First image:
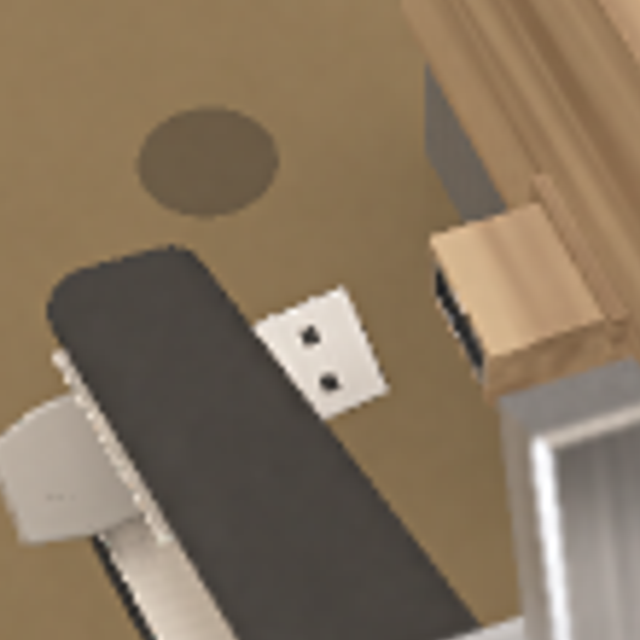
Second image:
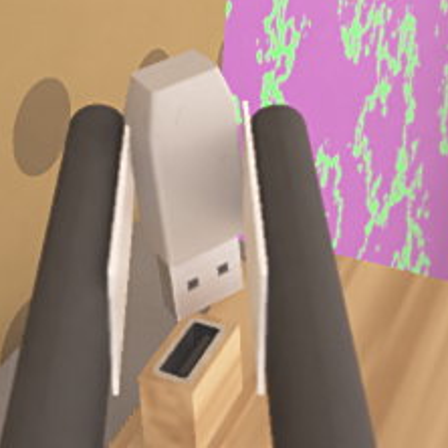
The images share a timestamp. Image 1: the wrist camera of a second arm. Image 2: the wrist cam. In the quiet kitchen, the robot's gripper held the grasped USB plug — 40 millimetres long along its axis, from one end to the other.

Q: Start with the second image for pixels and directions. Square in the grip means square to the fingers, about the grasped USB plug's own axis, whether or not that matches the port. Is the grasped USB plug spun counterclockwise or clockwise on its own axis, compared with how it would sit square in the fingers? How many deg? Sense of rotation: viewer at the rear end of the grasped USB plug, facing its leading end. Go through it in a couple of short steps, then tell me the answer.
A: Across its leading end, its midline runs from (170, 314) to (236, 280)
Square in the fingers, that would run from (165, 300) to (243, 293)
So it's rolled about 30° counterclockwise
Answer: Counterclockwise, 30 degrees
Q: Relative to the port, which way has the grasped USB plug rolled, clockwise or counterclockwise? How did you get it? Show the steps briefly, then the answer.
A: Across its leading end, its midline runs from (170, 314) to (236, 280)
Matched to the port, that would run from (186, 324) to (220, 271)
So it's rolled about 33° clockwise
Answer: Clockwise
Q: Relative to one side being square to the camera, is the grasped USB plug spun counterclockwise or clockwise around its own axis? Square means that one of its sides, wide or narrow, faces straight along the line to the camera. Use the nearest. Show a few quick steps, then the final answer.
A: Across its leading end, its midline runs from (170, 314) to (236, 280)
Square to the camera, that would run from (165, 302) to (242, 291)
So it's rolled about 26° counterclockwise
Answer: Counterclockwise
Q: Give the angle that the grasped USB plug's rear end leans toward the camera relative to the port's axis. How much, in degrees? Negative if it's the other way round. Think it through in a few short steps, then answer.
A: Leading end at (204, 297)
30 mm back along its center line: (182, 133)
If it were straight, that would be at (193, 123)
The difference has a component of 8.1 px toward the camera
At about 3.38 px/mm, that's 8.1 / 3.38 = 2.4 mm
Its rear end leans asin(2.4 / 30) = 5° that way, so its leading end points away from the camera
Answer: +5
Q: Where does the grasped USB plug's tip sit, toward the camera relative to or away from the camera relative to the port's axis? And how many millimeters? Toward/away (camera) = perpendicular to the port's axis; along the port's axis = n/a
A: Toward, 2.1 mm
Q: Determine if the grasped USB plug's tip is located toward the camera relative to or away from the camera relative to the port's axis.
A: Toward
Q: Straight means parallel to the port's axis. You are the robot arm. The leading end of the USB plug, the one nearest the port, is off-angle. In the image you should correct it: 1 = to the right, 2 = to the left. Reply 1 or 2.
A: 2
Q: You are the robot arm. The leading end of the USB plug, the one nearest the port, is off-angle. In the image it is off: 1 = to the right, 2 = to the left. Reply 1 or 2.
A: 1
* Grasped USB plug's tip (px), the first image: (363, 340)
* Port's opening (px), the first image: (458, 322)
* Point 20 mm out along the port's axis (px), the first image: (285, 380)
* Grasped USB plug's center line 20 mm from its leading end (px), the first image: (190, 415)
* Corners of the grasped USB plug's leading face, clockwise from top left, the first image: (335, 290), (345, 285), (390, 391), (380, 394)
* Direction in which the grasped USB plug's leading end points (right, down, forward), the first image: [0.88, -0.36, 0.32]
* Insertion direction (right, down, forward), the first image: [0.92, -0.29, 0.27]
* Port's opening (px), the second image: (190, 349)
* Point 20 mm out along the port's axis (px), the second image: (182, 242)
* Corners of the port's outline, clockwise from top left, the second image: (194, 321), (221, 329), (186, 379), (157, 370)
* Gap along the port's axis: 11.3 mm
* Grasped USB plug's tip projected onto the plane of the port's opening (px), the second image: (208, 357)
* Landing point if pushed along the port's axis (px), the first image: (461, 307)
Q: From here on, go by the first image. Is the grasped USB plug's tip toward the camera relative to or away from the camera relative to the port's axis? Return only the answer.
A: Toward
